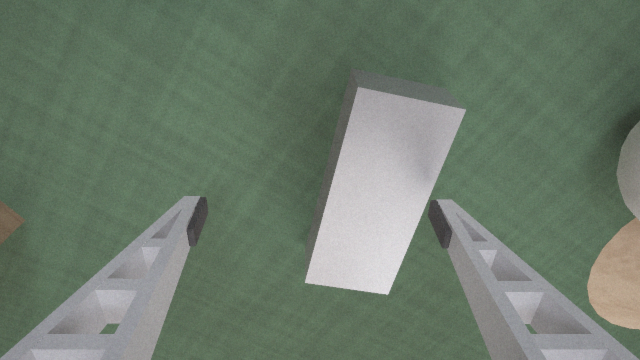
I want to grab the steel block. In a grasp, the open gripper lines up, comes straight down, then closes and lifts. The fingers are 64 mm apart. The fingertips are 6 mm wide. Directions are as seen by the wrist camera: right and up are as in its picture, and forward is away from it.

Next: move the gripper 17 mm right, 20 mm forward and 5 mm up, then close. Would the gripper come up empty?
No.

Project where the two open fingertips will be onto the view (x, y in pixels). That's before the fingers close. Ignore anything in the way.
(275, 185) and (463, 188)

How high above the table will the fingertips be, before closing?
7 mm

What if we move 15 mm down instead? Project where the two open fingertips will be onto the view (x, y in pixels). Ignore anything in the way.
(207, 256) and (428, 258)

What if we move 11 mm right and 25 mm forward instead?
(260, 198) and (441, 201)
